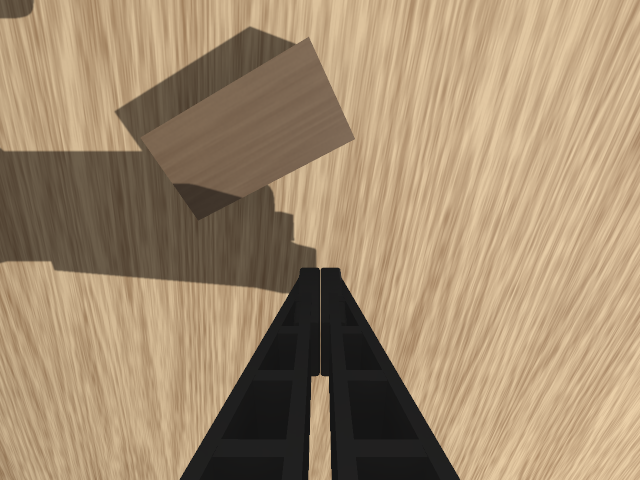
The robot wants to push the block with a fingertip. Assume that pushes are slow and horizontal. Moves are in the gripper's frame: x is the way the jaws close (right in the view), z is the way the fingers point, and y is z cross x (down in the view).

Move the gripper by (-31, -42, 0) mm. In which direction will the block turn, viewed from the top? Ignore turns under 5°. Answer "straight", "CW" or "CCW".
CW

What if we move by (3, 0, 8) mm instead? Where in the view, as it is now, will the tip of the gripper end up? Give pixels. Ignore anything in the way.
(329, 279)

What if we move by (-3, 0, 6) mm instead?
(311, 282)
